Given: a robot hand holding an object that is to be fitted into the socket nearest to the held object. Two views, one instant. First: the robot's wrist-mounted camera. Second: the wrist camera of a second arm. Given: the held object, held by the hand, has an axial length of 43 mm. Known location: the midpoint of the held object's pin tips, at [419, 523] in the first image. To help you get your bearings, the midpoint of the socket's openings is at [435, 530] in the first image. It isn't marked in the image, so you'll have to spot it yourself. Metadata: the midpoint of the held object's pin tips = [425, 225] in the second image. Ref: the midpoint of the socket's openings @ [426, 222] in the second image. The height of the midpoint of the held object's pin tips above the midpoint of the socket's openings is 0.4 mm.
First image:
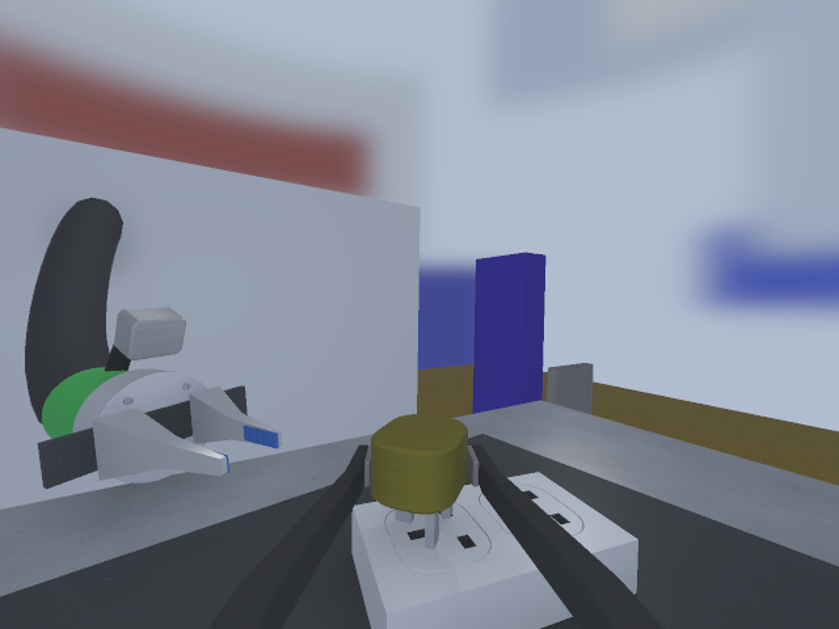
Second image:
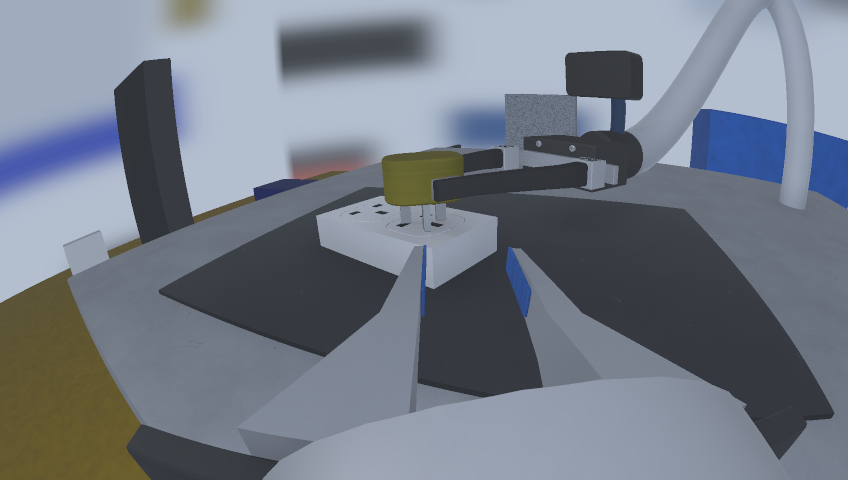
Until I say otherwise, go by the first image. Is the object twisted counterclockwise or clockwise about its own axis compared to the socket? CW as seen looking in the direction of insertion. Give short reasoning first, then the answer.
Across its tip, its midline runs from [396, 517] to [444, 529]
Matched to the socket, that would run from [395, 528] to [443, 518]
So it's rolled about 41° clockwise
=> Clockwise
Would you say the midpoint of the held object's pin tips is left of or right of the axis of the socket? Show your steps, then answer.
Tip at [419, 523], socket at [435, 530]
Gap along the axis ≈ 0.4 mm
Pushed straight in, it lands at [419, 524]
Its miss has a component of 15.6 px left
Scale that way ≈ 2.24 px/mm
Offset = 15.6 / 2.24 = 7.0 mm
=> Left
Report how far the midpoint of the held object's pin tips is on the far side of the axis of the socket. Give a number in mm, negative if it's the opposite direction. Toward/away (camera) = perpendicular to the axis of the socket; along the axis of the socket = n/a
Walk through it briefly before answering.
The first image: tip at [419, 523], socket at [435, 530]
The second image: tip at [425, 225], socket at [426, 222]
Let g be the gap along the axis, d the offset away from the first image's camera, and s the offset to the right in the first image
s ≈ -6.9 mm
In the first image it looks 2.3 mm out along the axis: 0.84 g + 0.54 d + 0.01 s = 2.3
In the second image it looks -0.4 mm across the axis (right is positive): -0.9 d - 0.43 s = -0.4
Solving: g = 0.4 mm, d = 3.7 mm
=> 3.7
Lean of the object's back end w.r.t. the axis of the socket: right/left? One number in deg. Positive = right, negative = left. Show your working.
Tip at [419, 523]
30 mm back along its center line: [420, 458]
If it were straight, that would be at [420, 458]
The difference has a component of 0.0 px left
At about 2.22 px/mm, that's 0.0 / 2.22 = 0.0 mm
Its back end leans asin(0.0 / 30) = 0° that way
=> 0
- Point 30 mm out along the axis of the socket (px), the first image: [436, 463]
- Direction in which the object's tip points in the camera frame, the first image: [-0.02, 1.00, 0.03]
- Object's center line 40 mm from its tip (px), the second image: [421, 160]
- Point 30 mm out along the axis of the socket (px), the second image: [423, 175]
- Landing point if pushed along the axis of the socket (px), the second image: [425, 226]
